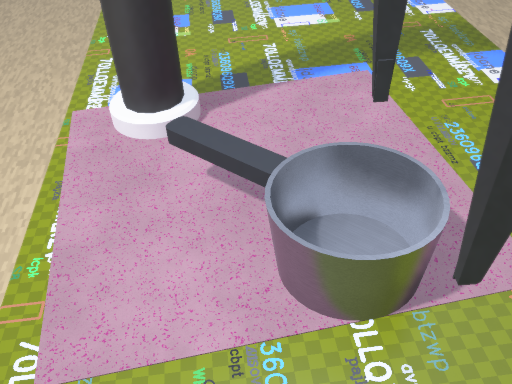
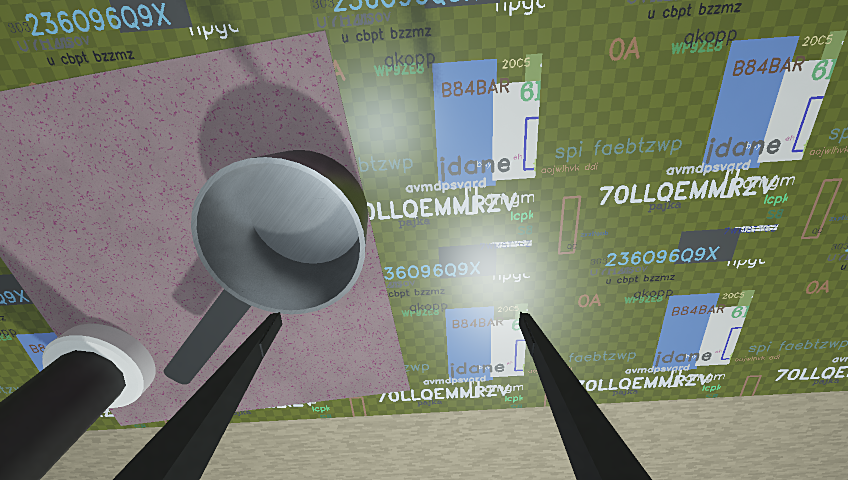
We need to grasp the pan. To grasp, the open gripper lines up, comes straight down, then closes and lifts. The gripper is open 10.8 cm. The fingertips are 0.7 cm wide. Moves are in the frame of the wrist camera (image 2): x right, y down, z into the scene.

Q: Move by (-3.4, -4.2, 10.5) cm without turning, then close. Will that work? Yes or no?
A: Yes

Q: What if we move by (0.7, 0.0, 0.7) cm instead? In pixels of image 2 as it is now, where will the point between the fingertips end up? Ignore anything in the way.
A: (415, 314)

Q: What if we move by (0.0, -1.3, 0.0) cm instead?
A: (400, 289)
